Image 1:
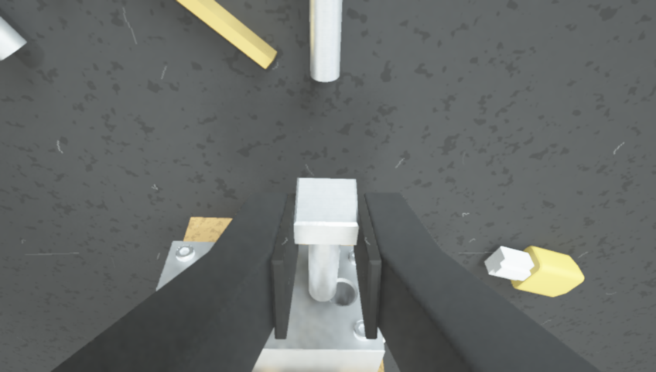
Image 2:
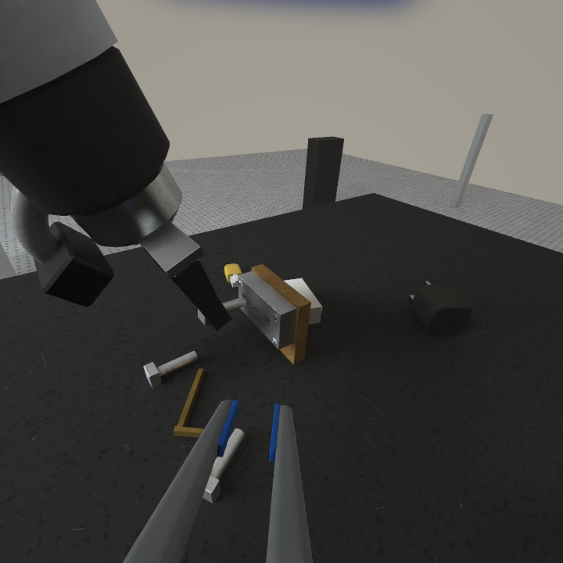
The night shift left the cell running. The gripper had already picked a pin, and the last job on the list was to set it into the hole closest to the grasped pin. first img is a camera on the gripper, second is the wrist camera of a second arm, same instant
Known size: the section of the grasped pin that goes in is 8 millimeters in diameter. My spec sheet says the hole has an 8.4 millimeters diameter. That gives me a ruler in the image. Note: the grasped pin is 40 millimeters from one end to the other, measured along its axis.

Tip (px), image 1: x=322, y=288
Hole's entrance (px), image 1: x=341, y=292
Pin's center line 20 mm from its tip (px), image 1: x=324, y=250
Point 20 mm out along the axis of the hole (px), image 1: x=348, y=251
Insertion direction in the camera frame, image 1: [-0.06, 0.73, 0.68]
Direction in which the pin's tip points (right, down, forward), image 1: [-0.03, 0.68, 0.73]
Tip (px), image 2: x=244, y=301
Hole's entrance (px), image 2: x=244, y=297
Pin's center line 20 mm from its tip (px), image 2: x=223, y=307
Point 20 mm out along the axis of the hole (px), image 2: x=223, y=304
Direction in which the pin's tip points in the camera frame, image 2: [0.79, -0.24, 0.57]
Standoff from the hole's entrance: 3.5 mm
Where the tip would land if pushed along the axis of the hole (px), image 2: x=247, y=300
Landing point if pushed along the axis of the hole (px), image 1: x=321, y=295
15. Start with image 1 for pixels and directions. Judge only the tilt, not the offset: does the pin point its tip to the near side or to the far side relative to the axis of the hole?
Far side
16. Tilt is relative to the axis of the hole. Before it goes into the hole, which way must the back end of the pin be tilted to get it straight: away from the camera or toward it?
The back end must be tilted 4° away from the camera.
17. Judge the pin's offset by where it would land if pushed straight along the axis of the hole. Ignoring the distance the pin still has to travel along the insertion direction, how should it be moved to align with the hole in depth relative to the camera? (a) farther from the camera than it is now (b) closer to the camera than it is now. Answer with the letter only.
a
